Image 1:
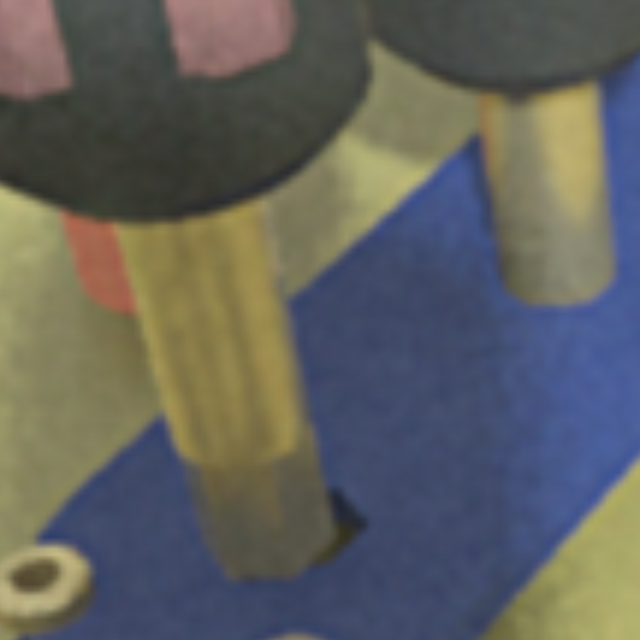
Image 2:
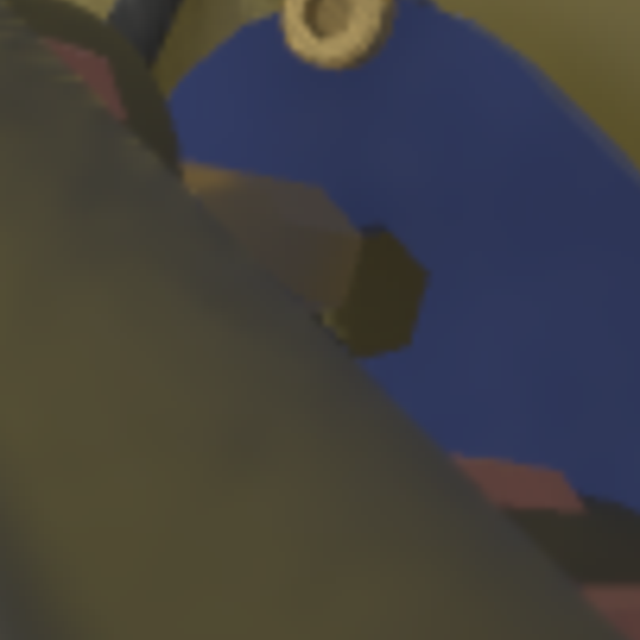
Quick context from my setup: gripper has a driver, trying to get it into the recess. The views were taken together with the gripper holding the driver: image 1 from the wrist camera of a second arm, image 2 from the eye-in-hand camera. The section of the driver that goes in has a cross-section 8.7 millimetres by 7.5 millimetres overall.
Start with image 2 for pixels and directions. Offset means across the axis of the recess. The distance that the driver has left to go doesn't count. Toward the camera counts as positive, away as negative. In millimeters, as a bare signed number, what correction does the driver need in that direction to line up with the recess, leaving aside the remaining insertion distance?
3.4
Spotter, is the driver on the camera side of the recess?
No
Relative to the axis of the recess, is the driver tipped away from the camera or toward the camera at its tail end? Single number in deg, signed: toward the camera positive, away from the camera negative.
0
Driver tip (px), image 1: [271, 547]
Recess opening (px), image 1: [300, 527]
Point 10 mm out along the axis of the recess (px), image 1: [273, 407]
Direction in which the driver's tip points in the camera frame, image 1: [0.05, 0.68, 0.73]
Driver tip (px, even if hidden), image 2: [304, 255]
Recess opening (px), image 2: [361, 293]
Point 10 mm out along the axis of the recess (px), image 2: [276, 279]
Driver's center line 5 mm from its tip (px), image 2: [262, 248]
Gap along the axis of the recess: 1.4 mm
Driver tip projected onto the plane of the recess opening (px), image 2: [315, 257]
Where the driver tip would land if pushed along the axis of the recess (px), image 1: [275, 563]
